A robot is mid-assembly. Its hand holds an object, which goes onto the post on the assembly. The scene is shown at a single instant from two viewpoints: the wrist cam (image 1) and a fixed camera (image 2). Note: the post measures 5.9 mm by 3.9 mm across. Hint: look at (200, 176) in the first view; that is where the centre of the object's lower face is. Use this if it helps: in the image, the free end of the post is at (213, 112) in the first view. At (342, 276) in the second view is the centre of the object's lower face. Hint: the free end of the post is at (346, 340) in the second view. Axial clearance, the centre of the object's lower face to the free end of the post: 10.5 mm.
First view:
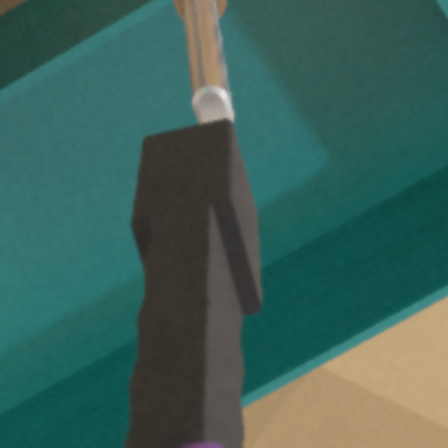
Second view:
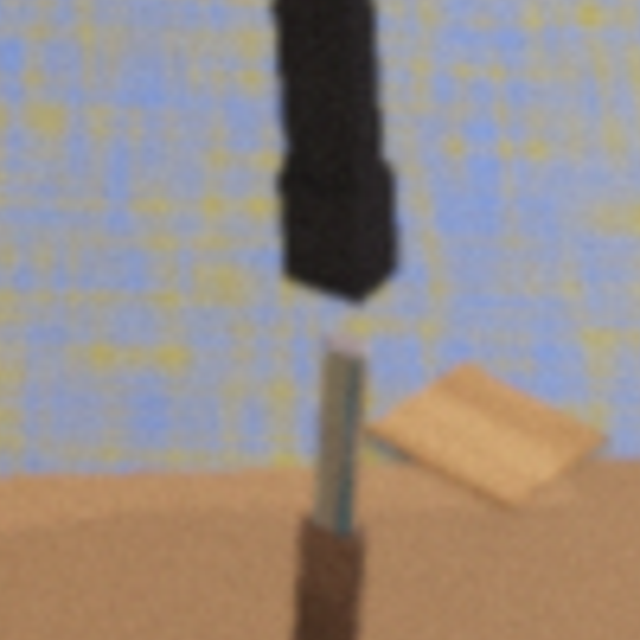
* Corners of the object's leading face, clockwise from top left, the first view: (140, 135), (231, 115), (258, 217), (169, 236)
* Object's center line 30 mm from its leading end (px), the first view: (191, 385)
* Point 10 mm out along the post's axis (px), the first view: (220, 166)
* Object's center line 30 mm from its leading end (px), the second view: (327, 57)
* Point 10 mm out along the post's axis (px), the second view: (351, 271)
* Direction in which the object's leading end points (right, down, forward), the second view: [0.01, 0.77, 0.64]
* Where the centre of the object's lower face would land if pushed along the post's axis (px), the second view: (337, 349)
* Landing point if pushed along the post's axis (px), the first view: (194, 118)

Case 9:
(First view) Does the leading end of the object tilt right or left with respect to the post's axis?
Right

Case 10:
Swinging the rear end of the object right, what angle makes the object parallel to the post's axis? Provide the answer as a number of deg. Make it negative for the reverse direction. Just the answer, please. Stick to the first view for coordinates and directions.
+4.1

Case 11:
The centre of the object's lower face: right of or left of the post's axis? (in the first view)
Left

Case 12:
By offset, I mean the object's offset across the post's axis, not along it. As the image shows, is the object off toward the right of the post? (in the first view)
No

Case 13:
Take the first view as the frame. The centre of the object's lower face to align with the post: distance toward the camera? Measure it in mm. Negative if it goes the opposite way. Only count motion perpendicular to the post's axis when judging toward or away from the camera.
+0.5

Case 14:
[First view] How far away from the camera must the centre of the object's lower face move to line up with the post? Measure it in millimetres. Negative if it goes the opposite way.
-0.5

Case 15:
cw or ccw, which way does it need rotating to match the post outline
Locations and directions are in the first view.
ccw

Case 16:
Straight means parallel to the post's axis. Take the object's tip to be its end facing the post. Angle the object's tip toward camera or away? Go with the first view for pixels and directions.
toward

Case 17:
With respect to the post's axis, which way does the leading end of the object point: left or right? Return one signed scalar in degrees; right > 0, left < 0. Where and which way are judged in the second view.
+6.5

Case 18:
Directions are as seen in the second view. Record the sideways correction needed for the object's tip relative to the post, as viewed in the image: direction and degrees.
Left, 6.5°
